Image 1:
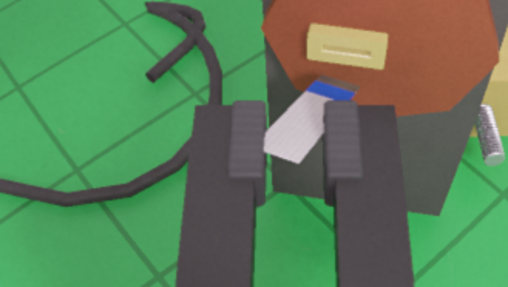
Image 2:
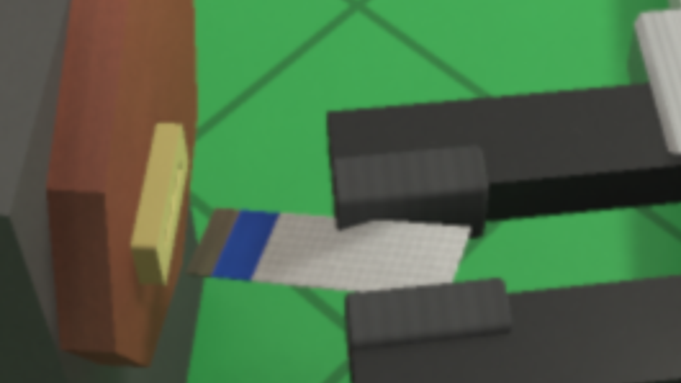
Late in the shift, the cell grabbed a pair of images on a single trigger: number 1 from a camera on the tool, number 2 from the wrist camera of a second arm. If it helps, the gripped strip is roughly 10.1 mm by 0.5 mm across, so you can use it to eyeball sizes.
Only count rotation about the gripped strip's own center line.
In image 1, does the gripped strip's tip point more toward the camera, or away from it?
away

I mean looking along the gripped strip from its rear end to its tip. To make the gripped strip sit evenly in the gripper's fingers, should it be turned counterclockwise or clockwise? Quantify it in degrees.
7 degrees counterclockwise

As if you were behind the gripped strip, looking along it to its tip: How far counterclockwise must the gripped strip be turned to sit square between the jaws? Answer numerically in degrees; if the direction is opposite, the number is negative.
7

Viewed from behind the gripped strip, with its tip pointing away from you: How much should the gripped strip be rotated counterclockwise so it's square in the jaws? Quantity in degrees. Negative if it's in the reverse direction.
7

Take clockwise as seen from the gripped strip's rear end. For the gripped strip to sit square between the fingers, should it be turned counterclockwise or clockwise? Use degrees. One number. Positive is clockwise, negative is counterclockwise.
-7
